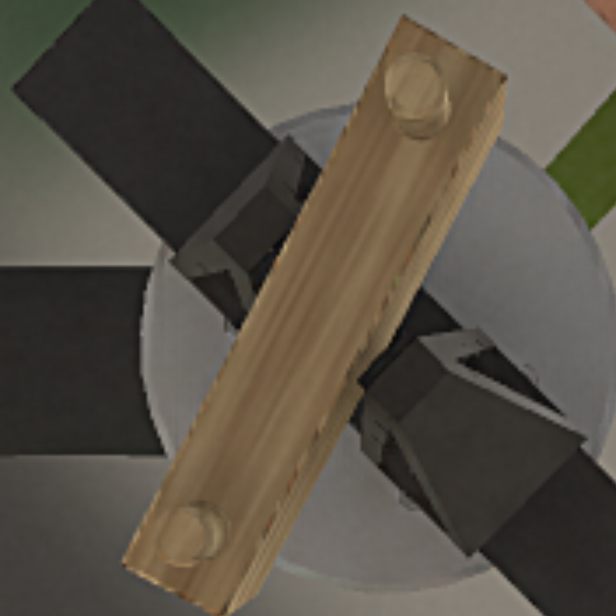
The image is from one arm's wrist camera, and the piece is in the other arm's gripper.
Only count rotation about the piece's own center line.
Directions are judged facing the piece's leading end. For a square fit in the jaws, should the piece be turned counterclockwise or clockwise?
clockwise

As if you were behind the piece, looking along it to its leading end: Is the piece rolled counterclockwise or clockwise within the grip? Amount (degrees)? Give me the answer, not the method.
16° clockwise

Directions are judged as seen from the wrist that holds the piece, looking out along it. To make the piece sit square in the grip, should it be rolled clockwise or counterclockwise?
counterclockwise

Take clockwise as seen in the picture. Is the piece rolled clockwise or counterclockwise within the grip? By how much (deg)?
16° counterclockwise
